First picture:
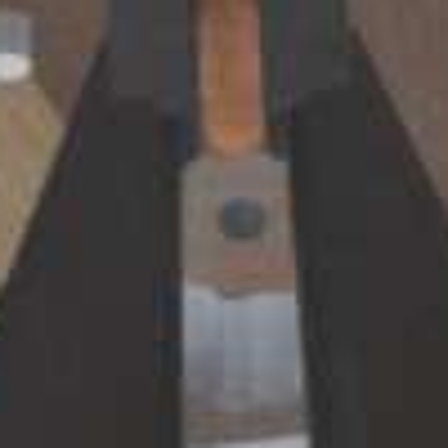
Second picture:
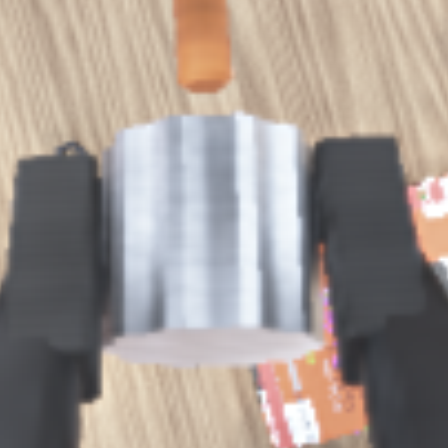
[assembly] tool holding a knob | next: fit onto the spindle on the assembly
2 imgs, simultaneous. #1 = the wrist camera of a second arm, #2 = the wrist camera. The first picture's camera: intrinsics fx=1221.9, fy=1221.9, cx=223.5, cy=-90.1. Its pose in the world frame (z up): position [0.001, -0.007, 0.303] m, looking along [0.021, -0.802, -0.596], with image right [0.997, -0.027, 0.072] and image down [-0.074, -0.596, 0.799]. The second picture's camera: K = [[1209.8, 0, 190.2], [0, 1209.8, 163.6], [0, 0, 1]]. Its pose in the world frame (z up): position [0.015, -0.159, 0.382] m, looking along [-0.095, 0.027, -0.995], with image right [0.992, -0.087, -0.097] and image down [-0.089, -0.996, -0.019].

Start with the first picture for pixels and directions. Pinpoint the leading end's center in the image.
[243, 220]

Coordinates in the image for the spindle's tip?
[235, 138]

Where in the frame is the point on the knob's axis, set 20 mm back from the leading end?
[243, 319]

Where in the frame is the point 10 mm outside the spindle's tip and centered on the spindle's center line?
[238, 191]

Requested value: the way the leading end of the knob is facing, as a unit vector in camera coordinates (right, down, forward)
[-0.01, -0.82, -0.58]

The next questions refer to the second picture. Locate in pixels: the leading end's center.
[208, 151]

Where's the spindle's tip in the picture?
[205, 86]

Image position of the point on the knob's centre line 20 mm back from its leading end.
[212, 322]

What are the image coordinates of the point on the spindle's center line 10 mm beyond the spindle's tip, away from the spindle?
[210, 164]

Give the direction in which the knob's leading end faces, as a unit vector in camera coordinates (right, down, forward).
[-0.02, -0.94, 0.33]

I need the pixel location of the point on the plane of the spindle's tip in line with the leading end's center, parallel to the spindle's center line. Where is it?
[203, 71]

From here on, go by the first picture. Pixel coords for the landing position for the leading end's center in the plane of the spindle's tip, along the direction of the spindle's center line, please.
[240, 166]

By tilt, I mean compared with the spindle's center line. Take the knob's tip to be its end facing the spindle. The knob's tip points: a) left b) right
b

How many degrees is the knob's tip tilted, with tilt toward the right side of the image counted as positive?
2°

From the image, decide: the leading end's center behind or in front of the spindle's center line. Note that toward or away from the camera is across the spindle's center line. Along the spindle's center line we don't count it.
in front
